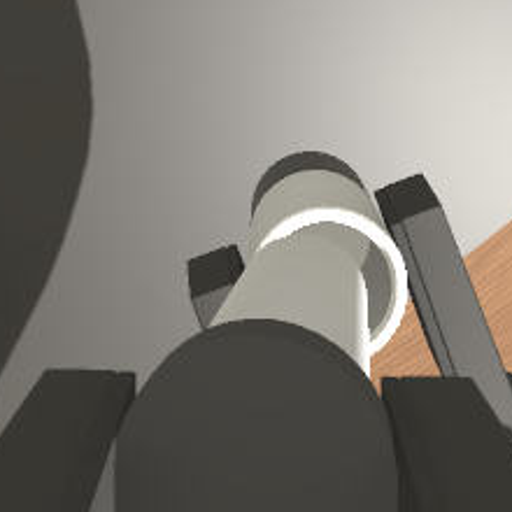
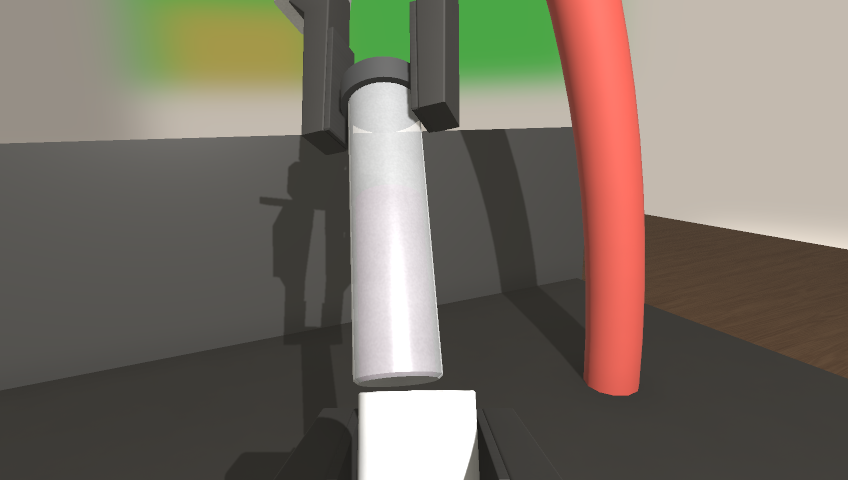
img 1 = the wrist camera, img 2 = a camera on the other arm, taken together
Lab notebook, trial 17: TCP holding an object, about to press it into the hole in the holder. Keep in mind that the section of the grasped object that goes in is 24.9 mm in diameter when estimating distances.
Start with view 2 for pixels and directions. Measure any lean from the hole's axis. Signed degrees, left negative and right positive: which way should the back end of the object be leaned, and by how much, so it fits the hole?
+3°

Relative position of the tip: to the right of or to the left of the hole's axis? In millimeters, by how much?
Left, 5.1 mm

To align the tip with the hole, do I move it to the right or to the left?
Right

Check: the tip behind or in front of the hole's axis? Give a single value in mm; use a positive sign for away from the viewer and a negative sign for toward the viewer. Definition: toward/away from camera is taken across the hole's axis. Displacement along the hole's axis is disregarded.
0.5

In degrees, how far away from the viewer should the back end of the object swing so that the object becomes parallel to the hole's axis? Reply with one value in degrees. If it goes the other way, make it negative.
-6

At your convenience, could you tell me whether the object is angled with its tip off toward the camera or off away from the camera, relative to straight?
Toward
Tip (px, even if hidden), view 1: (303, 297)
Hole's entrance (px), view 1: (327, 287)
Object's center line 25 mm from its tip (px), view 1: (295, 325)
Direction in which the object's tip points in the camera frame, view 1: [0.10, 0.10, 0.99]
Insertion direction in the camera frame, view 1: [0.01, 0.02, 1.00]
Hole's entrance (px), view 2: (416, 391)
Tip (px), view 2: (398, 381)
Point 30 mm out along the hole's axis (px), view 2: (415, 283)
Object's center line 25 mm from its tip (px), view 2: (393, 294)
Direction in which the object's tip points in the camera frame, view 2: [0.07, 0.92, -0.38]
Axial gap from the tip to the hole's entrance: 2.6 mm
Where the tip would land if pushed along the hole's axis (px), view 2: (398, 391)
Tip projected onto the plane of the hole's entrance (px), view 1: (302, 294)
